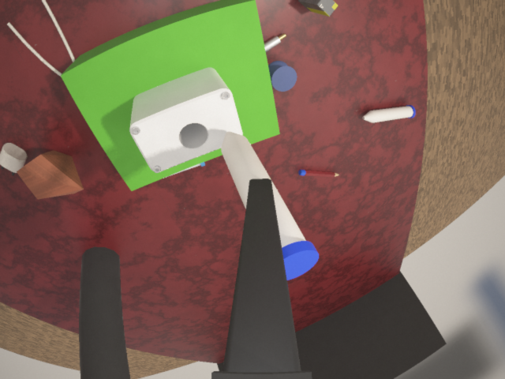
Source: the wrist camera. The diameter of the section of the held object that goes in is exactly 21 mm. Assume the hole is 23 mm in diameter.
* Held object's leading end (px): [228, 134]
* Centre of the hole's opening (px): [193, 136]
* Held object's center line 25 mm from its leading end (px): [237, 151]
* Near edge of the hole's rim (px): [188, 124]
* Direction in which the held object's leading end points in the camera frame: [-0.31, -0.65, 0.69]
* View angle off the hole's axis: 31°
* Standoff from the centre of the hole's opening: 5.2 mm
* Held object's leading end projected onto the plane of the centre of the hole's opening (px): [227, 131]
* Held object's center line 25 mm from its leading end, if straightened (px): [237, 151]

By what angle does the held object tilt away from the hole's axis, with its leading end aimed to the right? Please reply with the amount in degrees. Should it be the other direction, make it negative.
0

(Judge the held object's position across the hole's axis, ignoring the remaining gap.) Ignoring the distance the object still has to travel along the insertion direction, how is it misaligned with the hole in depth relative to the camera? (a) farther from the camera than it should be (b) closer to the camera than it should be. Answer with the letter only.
a

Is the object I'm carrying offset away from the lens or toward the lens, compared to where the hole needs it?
It's offset away from the lens.
